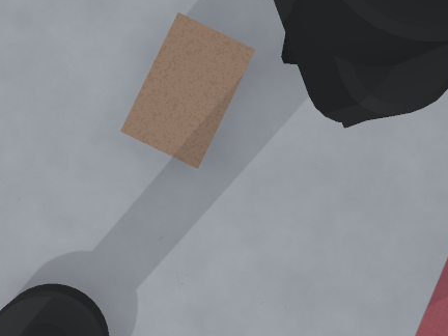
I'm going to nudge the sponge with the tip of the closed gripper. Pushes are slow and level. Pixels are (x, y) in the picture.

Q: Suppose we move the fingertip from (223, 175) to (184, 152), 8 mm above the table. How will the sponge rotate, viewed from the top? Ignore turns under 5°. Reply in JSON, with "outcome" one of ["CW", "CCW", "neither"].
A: {"outcome": "CW"}

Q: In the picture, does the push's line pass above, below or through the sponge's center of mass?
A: Below it

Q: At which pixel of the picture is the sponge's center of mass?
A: (188, 92)
